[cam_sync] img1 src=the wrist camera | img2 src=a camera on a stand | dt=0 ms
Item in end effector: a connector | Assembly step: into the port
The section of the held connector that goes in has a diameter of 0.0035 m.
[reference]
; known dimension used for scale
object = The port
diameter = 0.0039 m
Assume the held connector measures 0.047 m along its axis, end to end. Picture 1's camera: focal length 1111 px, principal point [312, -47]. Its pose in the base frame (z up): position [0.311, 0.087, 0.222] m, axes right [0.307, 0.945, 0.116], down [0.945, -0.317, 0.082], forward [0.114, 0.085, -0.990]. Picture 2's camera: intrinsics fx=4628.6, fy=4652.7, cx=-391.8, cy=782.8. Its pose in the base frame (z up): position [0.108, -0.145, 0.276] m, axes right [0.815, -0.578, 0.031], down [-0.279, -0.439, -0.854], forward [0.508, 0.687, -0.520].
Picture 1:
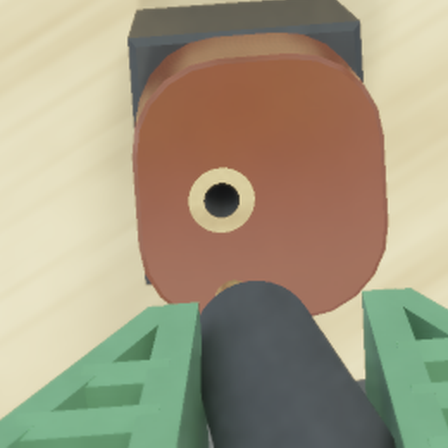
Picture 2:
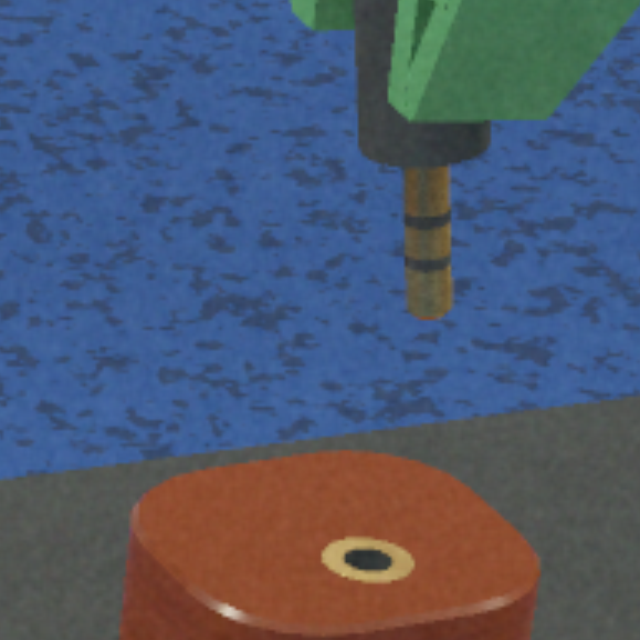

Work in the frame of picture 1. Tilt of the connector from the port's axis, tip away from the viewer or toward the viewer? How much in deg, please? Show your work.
If it were straight, the connector would be seen about 22° from end-on
It's seen about 16° from end-on
Its back end leans 22 - 16 = 6° toward the viewer, so its tip points away from the viewer
Answer: away, 6°
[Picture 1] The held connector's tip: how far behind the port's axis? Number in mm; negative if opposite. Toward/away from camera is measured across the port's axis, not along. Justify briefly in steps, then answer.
Picture 1: tip at [233, 298], port at [221, 200]
Picture 2: tip at [429, 313], port at [368, 560]
Let g be the gap along the axis, d the offset away from picture 1's camera, and s the offset to the right in picture 1
s ≈ 0.0 mm
In picture 1 it looks 8.8 mm out along the axis: 0.3 g + 0.95 d = 8.8
In picture 2 it looks 19.3 mm out along the axis: 0.88 g + 0.27 d + 0.38 s = 19.3
Solving: g = 21.1 mm, d = 2.6 mm
Answer: 2.6
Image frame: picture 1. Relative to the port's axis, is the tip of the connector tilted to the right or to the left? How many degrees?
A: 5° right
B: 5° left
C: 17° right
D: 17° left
B
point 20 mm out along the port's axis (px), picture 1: [229, 266]
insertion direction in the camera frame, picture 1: [-0.12, -0.08, 0.99]
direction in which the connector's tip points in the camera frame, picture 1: [-0.19, 0.05, 0.98]
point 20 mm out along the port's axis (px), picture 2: [398, 330]
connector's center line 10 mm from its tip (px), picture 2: [426, 192]
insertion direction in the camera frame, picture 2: [-0.03, 0.85, 0.52]
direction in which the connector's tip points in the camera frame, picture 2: [0.11, 0.86, 0.49]
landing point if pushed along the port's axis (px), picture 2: [396, 554]
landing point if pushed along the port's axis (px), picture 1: [224, 223]
